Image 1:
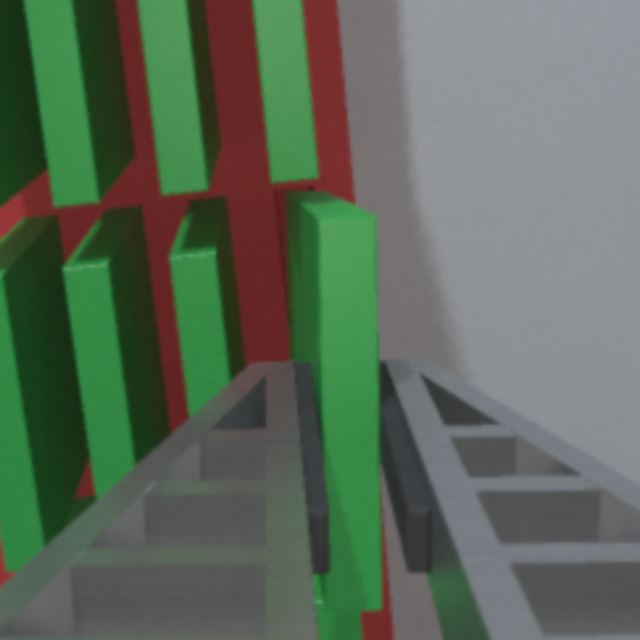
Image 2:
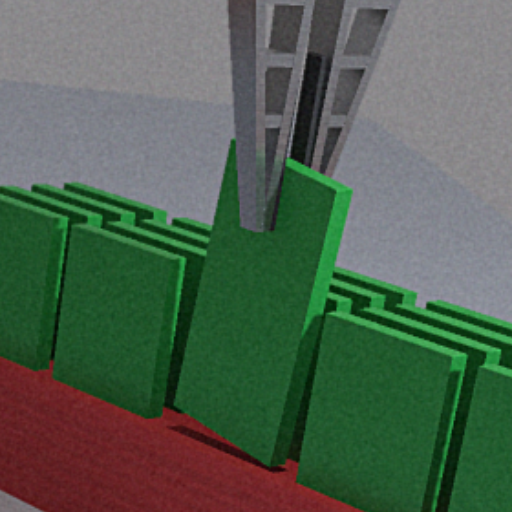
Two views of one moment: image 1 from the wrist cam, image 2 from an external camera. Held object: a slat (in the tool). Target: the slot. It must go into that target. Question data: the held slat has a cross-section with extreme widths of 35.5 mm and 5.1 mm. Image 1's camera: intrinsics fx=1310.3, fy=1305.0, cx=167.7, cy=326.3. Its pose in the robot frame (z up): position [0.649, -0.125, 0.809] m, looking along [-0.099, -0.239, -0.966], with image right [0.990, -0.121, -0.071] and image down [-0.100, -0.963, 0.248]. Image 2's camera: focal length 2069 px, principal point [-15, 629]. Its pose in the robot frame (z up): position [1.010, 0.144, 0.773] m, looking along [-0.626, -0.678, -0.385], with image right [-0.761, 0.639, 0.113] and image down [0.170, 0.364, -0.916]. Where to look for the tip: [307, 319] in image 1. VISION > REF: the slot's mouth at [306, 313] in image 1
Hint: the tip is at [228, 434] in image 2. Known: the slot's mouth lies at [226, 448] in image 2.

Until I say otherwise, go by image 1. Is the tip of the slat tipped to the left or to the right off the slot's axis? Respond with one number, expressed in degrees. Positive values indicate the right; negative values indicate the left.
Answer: -1
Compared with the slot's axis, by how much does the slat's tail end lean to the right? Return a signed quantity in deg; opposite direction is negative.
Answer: 1
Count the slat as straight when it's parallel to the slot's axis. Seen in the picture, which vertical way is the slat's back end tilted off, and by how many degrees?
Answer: Up, 7°
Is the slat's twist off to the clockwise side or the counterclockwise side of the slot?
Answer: clockwise
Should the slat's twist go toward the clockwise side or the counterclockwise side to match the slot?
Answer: counterclockwise
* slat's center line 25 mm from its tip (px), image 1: [319, 347]
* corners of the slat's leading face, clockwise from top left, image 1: [285, 191], [323, 190], [328, 444], [291, 445]
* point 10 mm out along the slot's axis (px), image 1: [308, 331]
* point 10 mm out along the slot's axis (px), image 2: [232, 408]
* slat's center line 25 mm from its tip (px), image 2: [250, 337]
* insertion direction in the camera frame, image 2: [-0.11, 0.92, 0.39]
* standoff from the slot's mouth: 3 mm
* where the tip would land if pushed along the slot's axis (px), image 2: [225, 448]
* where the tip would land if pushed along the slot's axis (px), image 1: [306, 314]
